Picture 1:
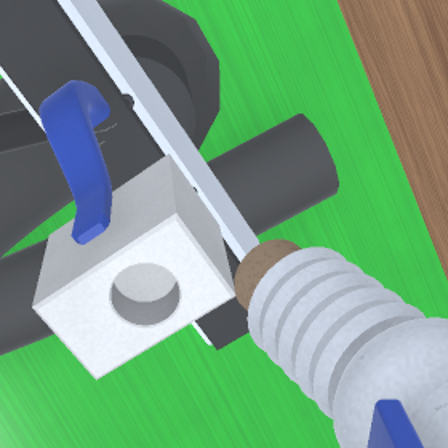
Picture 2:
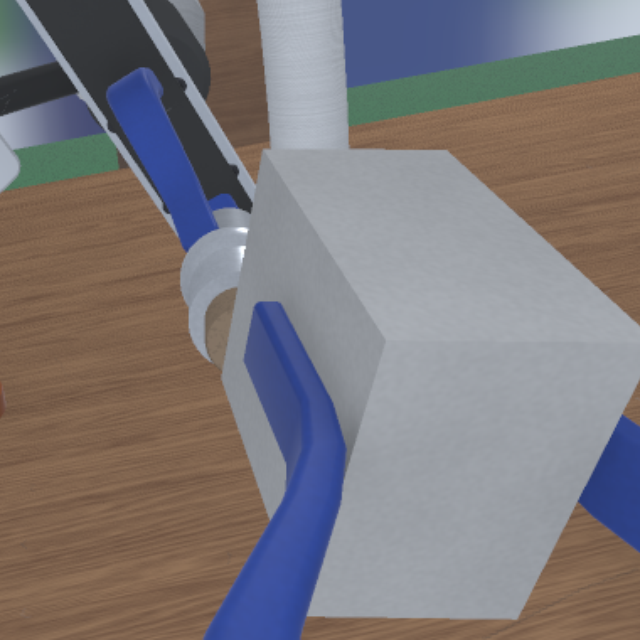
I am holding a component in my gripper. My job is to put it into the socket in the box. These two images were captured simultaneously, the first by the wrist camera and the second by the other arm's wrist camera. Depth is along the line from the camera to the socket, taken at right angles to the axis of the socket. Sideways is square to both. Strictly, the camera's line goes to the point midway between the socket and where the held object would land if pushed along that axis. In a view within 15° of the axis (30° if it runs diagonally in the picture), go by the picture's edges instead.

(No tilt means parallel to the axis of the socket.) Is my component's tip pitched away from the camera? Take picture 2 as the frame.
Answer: No.

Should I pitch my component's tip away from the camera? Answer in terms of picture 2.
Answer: Yes.

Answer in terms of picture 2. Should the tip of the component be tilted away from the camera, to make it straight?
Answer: Yes

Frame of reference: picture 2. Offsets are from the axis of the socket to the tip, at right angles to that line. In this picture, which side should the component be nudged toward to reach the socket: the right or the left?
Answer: It should be nudged toward the right.

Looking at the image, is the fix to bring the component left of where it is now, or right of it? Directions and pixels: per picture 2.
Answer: The fix is to bring it right.

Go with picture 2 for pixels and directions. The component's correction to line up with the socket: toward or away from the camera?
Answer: Toward

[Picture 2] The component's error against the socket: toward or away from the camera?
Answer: Away

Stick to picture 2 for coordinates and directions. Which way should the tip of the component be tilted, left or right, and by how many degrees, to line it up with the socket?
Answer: Right, 3 degrees

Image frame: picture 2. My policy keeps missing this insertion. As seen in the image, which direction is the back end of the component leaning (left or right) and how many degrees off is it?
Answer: Right, 3 degrees
